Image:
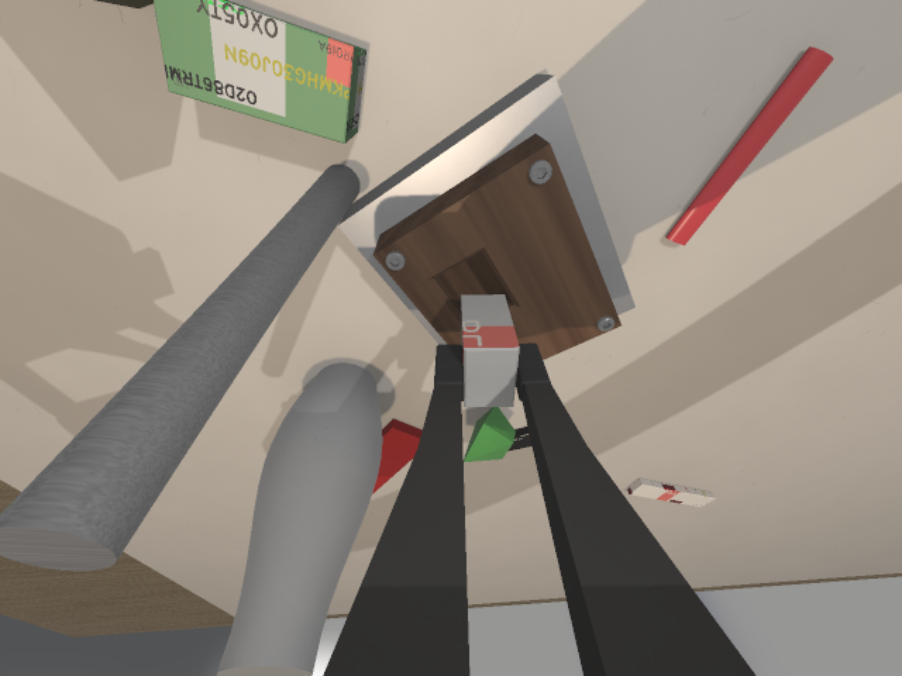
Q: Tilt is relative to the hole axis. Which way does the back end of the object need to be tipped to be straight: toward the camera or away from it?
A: The back end needs to be tipped away from the camera.
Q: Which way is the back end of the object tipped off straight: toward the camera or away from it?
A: The back end is tipped toward the camera.
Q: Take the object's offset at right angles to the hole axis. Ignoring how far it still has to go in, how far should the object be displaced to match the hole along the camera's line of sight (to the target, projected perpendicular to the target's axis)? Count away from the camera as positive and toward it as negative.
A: -4.2 mm
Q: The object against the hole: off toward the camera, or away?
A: away
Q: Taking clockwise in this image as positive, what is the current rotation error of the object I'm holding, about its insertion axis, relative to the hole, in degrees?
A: +31°
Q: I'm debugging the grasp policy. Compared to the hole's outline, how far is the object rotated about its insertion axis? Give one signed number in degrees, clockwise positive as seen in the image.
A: 31°
